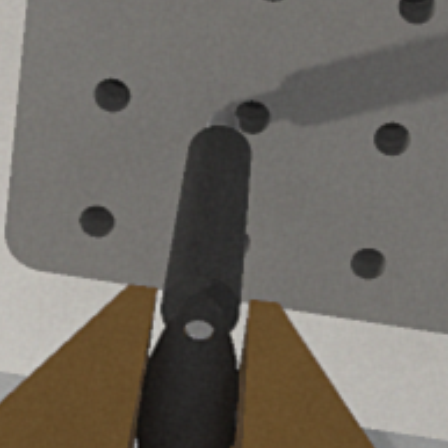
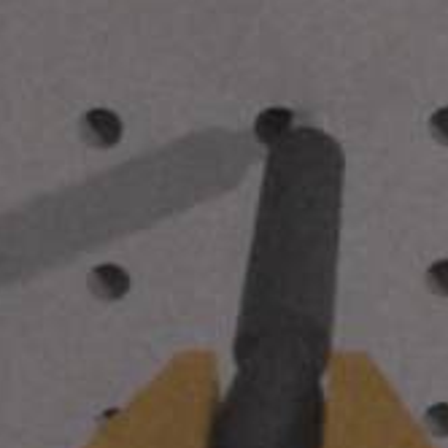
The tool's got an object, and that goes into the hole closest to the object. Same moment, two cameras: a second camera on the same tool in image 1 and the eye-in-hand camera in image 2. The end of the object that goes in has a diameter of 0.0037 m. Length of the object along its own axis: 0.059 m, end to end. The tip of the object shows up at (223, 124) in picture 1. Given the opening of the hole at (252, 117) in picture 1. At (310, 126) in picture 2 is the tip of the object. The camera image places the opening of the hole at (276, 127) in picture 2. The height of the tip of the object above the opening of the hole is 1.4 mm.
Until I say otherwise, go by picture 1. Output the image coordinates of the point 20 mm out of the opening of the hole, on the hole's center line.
(236, 202)
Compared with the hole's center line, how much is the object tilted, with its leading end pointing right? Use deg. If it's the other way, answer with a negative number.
-3
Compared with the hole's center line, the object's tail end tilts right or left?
right
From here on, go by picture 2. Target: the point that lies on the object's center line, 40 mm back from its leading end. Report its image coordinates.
(277, 387)
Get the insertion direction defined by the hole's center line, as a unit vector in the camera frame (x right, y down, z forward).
[-0.05, -0.33, 0.94]
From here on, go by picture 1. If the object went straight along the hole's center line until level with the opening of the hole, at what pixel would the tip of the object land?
(224, 119)
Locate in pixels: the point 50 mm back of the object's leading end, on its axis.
(186, 421)
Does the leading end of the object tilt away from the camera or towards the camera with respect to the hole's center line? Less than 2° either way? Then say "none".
none
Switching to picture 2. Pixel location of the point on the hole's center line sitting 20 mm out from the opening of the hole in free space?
(269, 241)
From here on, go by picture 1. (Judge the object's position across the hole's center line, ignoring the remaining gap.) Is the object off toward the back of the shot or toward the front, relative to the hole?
Toward the back
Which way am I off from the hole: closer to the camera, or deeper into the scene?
Deeper into the scene.
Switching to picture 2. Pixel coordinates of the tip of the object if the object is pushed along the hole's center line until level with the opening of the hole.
(310, 119)
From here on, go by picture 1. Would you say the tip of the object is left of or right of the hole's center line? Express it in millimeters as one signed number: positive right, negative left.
-3.0
